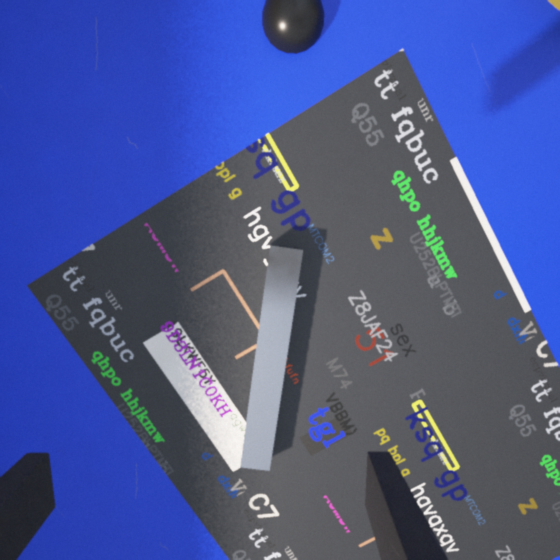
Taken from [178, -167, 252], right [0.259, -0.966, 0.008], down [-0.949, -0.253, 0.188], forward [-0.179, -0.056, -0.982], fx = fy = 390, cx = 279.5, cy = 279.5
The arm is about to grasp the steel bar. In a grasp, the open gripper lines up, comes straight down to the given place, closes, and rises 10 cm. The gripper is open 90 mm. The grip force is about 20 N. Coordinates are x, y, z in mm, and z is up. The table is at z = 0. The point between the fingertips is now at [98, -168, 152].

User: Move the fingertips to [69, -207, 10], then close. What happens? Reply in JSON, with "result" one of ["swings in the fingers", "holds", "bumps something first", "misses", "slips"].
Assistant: {"result": "holds"}

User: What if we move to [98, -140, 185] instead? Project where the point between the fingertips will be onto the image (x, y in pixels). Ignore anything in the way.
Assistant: [46, 559]

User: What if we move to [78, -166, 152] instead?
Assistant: [188, 535]
